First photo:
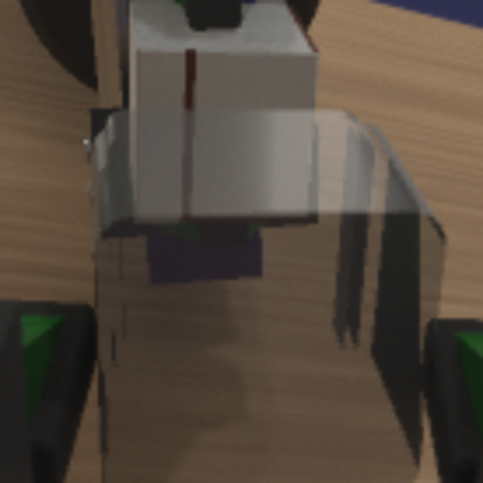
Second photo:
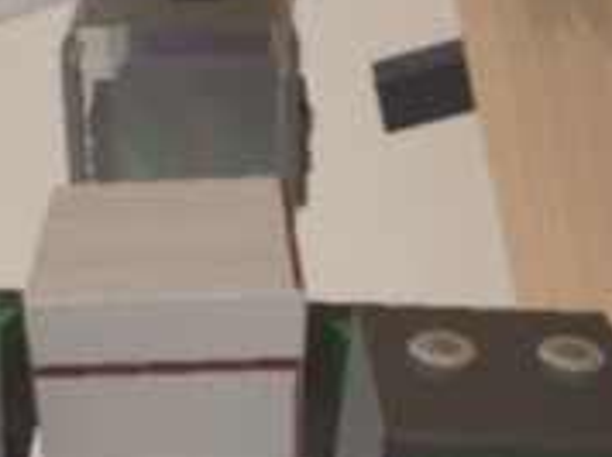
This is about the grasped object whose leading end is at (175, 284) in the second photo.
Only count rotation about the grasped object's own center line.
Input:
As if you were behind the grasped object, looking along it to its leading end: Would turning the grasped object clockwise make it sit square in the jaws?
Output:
yes
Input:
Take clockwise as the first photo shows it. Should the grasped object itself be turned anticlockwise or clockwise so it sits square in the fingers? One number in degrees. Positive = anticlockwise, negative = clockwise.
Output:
5
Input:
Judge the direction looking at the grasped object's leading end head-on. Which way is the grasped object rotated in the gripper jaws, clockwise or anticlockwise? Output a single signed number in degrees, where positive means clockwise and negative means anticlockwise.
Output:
5
